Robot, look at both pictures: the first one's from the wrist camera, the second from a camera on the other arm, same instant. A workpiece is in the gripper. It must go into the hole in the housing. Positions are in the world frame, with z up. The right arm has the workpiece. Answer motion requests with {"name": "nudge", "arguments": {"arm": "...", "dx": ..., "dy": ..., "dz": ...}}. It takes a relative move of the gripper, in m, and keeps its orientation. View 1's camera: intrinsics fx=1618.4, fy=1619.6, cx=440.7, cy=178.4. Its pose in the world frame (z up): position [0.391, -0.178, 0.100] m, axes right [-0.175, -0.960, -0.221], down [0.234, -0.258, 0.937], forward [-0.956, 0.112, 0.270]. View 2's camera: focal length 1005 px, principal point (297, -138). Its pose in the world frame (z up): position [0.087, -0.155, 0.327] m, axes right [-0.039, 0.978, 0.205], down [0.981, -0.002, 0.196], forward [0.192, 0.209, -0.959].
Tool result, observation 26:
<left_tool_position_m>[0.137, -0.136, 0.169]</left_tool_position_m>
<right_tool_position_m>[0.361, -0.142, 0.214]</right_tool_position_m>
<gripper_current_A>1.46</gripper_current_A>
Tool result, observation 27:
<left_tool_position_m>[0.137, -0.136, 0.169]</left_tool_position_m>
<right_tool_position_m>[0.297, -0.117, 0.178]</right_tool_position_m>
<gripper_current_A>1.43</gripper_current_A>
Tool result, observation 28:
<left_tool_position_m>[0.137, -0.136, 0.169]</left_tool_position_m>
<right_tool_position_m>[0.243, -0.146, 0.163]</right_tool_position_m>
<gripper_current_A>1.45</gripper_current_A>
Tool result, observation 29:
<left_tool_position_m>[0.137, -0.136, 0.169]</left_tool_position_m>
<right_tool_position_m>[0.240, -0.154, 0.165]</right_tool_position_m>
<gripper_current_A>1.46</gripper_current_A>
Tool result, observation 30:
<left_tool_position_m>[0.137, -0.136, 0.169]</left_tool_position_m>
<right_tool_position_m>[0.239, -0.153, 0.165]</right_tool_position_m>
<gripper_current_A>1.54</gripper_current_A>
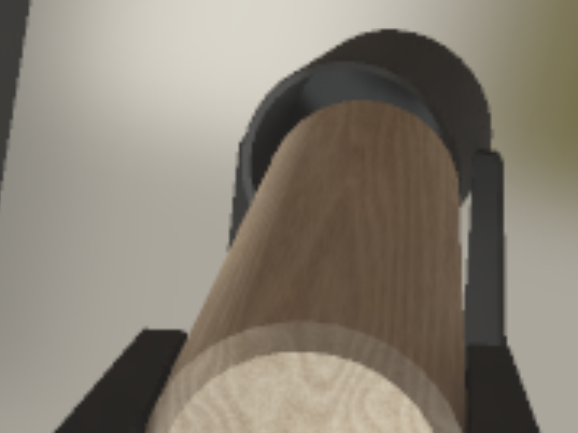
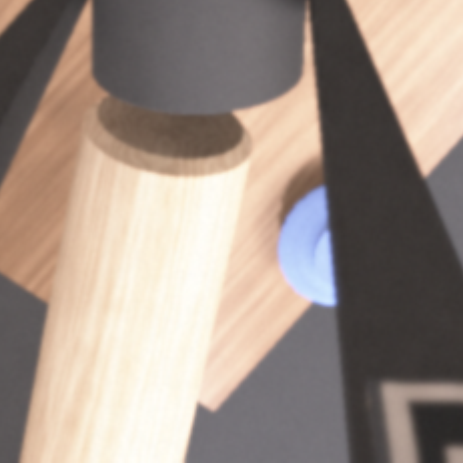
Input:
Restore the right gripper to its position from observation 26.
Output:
{"name": "nudge", "arguments": {"arm": "right", "dx": 0.122, "dy": 0.011, "dz": 0.049}}
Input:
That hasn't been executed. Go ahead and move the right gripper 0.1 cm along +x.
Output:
{"name": "nudge", "arguments": {"arm": "right", "dx": 0.001, "dy": 0.000, "dz": 0.000}}
